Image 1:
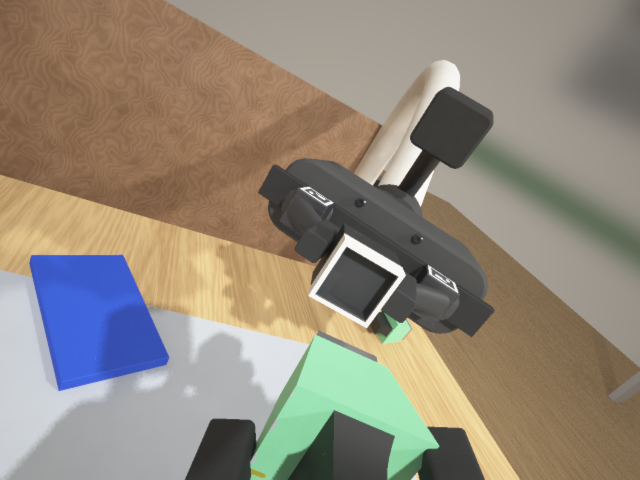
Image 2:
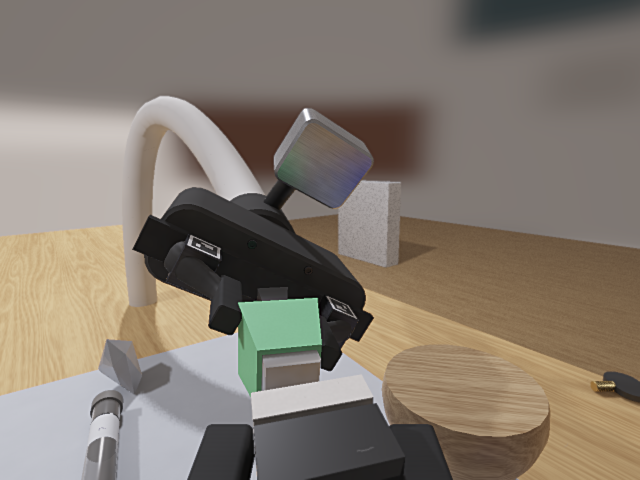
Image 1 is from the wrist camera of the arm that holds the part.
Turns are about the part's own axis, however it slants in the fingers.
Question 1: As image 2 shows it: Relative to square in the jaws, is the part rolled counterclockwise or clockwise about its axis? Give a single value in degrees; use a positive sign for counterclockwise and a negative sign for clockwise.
27
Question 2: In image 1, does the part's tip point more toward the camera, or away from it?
away
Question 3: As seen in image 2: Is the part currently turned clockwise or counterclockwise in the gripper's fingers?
counterclockwise
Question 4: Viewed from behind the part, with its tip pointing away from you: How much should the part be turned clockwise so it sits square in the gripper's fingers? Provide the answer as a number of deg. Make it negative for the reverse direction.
-27
